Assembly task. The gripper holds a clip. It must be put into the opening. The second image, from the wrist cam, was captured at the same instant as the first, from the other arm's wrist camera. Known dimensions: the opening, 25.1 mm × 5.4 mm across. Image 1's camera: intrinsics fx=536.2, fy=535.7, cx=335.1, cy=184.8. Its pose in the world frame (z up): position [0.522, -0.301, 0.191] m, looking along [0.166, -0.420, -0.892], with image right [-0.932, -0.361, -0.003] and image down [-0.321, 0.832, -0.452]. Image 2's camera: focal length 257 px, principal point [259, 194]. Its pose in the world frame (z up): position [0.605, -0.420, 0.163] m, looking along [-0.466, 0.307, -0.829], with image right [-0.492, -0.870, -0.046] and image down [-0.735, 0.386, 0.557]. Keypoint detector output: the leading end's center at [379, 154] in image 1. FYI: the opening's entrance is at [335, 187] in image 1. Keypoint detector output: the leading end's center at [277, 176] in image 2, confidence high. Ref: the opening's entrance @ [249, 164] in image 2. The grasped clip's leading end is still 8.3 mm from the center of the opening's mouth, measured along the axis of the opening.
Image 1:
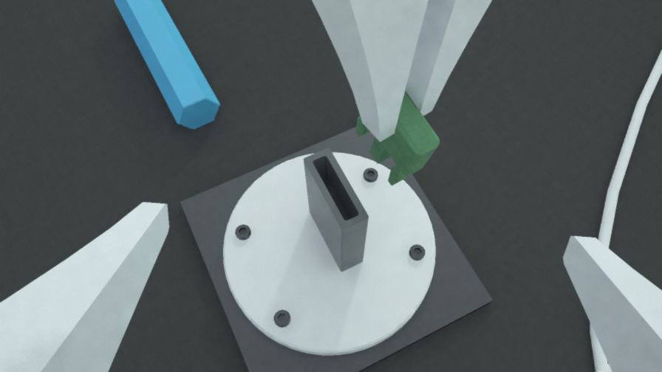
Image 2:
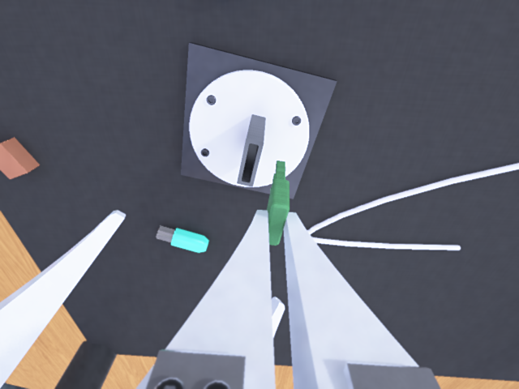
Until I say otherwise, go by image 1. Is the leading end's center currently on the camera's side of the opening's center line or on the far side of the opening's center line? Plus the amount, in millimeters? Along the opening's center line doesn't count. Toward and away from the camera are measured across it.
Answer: far side, 8.8 mm

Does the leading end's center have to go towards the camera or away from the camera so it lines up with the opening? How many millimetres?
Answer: towards, 8.8 mm

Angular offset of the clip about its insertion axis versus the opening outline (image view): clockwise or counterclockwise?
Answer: counterclockwise

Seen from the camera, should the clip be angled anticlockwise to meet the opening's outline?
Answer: No

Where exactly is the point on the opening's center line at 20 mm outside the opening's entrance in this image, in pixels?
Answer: [335, 157]

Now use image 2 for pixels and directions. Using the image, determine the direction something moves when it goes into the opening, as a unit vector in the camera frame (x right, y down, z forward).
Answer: [0.05, -0.56, 0.83]

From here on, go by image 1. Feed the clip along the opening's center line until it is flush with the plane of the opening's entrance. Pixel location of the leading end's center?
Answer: [377, 167]

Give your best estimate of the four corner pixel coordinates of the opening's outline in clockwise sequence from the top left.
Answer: [311, 161], [326, 155], [359, 214], [345, 221]

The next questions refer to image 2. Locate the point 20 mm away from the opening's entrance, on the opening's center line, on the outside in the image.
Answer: [246, 181]

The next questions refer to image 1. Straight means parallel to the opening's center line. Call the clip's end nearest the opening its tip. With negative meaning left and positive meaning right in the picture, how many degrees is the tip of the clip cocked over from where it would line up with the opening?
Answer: -6°

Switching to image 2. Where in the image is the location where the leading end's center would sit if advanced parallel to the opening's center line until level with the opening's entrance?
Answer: [277, 169]

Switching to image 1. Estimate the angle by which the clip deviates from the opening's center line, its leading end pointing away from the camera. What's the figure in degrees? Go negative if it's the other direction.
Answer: 8

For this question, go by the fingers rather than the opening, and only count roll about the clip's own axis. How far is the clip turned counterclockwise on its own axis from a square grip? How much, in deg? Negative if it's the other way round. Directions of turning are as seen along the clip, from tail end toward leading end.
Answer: -3

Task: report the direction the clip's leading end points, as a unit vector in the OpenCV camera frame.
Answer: [-0.08, 0.31, 0.95]

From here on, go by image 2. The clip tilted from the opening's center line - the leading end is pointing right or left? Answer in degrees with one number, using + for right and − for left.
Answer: 1

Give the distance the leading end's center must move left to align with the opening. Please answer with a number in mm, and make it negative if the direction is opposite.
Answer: 16.2

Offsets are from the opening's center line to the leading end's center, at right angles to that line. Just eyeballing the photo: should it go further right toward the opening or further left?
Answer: It should go further left.
